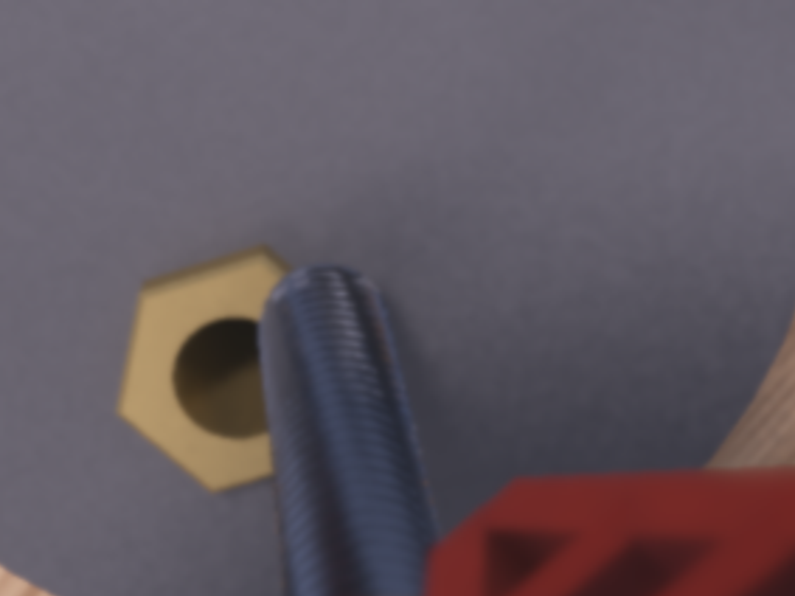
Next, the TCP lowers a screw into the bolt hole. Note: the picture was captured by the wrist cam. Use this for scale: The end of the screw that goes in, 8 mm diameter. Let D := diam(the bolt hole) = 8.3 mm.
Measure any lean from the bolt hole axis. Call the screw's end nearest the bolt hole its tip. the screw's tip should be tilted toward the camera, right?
no
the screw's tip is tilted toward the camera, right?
yes
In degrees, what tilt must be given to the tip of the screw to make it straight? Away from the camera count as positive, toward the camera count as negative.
+7°
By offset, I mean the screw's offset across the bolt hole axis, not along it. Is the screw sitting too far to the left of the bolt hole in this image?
No
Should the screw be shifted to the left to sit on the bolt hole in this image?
Yes
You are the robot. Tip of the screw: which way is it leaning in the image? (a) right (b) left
b
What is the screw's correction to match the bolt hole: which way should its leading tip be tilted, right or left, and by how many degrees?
Right, 5 degrees
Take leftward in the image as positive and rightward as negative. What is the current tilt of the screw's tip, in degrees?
5°
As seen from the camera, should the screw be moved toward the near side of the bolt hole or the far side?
far
